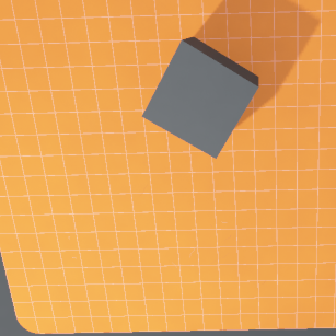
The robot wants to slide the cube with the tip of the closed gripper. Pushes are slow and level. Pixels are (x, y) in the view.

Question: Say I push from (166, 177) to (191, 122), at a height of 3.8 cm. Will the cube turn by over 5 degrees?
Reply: No.
